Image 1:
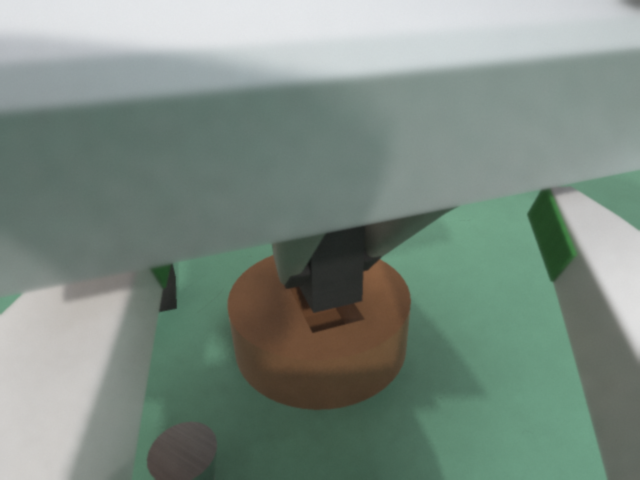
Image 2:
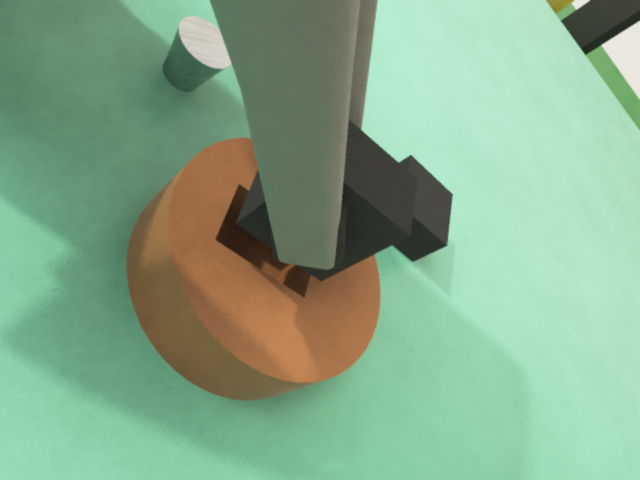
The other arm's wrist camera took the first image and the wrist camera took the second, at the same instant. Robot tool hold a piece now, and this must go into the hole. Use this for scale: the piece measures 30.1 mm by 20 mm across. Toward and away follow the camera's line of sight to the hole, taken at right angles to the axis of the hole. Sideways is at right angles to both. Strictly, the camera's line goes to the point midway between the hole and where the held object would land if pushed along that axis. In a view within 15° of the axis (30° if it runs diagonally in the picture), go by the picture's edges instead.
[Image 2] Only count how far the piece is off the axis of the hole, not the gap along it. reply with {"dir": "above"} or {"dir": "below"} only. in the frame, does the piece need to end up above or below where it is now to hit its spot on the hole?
{"dir": "below"}
